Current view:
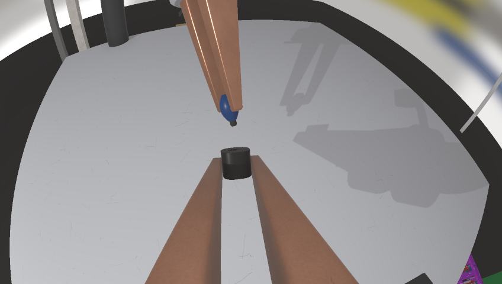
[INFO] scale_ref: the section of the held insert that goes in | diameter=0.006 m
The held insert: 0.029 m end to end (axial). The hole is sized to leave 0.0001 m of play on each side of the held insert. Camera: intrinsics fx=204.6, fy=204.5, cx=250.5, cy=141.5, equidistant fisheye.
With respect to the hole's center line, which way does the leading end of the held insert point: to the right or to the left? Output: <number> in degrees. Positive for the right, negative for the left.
11

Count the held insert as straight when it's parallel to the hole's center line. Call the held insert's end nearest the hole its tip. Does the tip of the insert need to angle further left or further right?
Further left

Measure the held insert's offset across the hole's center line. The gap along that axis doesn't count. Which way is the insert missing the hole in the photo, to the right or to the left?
It's missing it to the right.

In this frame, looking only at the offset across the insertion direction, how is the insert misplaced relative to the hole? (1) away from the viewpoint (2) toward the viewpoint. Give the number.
1

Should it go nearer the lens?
Yes

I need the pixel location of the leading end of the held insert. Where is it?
[234, 125]

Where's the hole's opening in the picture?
[232, 149]

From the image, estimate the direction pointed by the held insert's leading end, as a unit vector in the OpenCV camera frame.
[0.24, 0.92, 0.30]

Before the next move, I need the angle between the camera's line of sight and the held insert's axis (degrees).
78°

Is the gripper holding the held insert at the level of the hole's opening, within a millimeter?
No

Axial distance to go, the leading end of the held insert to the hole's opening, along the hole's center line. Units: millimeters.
11.9 mm

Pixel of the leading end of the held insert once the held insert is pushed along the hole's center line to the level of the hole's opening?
[235, 139]
